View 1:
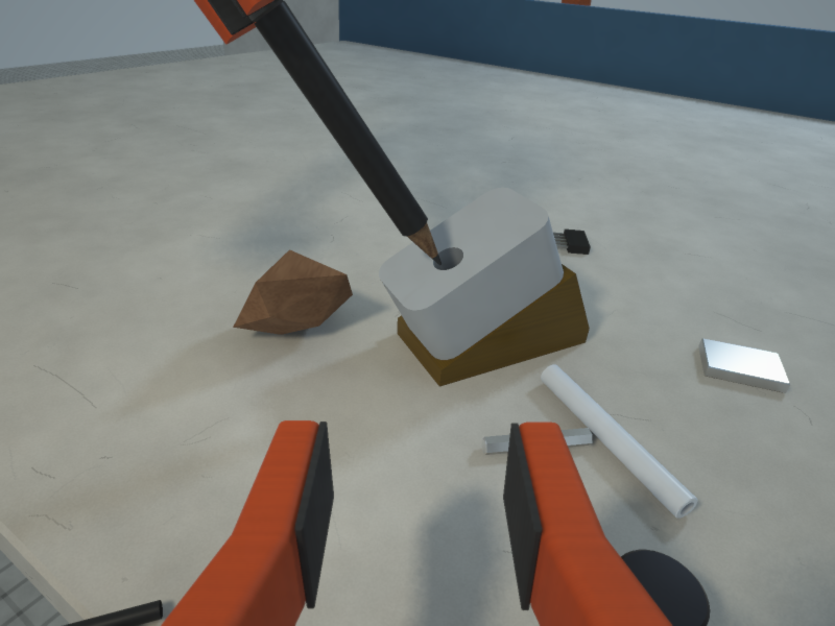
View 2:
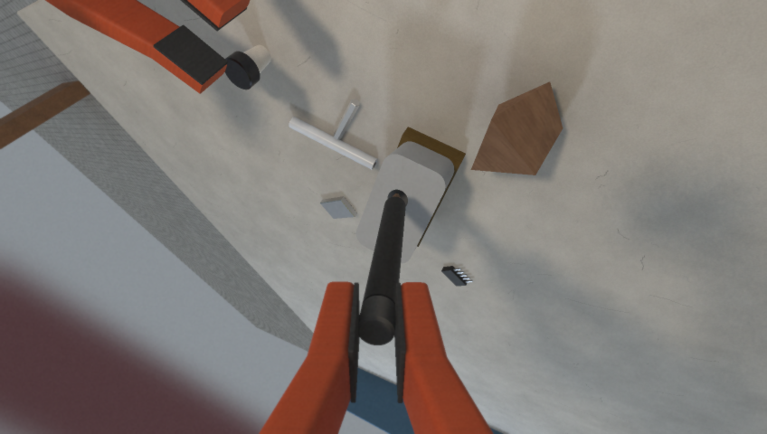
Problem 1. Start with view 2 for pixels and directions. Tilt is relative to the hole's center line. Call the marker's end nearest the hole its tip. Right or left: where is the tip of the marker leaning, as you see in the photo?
left
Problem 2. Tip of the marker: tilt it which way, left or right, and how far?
13.8° to the right
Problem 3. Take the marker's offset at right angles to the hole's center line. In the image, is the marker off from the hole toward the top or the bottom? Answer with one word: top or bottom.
top
